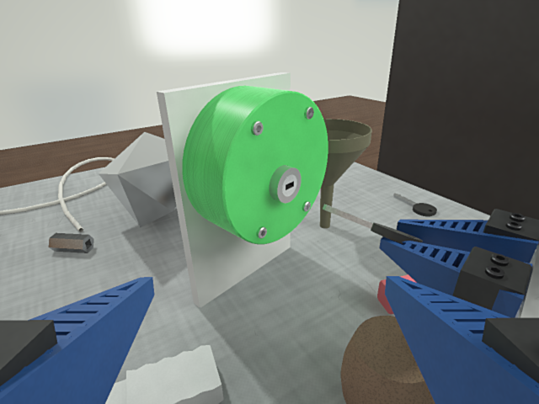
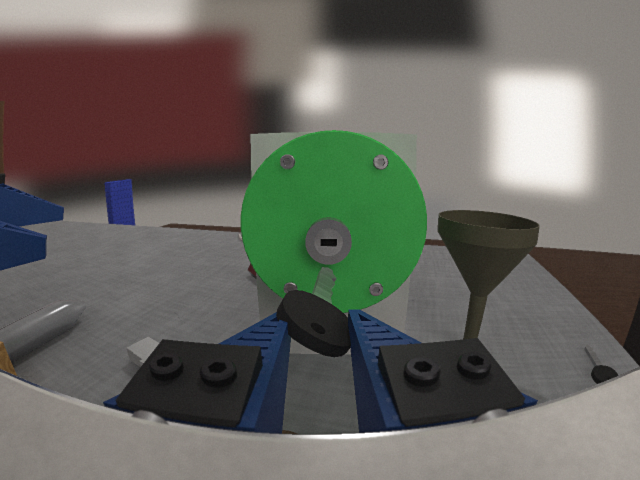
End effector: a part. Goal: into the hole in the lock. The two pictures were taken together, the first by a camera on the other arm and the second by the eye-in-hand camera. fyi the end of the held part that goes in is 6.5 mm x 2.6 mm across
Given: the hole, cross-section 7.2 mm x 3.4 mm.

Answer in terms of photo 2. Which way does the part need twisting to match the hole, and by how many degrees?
Counterclockwise, 29.6°
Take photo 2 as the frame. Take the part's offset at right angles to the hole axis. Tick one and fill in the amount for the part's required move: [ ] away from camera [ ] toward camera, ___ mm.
Toward camera, 5.2 mm
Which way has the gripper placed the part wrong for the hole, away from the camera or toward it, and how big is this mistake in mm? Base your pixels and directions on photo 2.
Away from the camera, 5.2 mm.
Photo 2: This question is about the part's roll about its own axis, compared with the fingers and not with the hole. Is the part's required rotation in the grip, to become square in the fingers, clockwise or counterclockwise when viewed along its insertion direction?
Counterclockwise
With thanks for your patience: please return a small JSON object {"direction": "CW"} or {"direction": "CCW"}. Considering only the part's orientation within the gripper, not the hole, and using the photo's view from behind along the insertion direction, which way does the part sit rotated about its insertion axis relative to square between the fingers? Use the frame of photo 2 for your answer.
{"direction": "CW"}
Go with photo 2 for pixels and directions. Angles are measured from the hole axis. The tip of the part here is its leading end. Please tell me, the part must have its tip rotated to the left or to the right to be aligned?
To the left.
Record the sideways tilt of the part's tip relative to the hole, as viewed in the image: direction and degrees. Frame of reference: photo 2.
Right, 3.4°
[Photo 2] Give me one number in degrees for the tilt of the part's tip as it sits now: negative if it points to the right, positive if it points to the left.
-3.4°
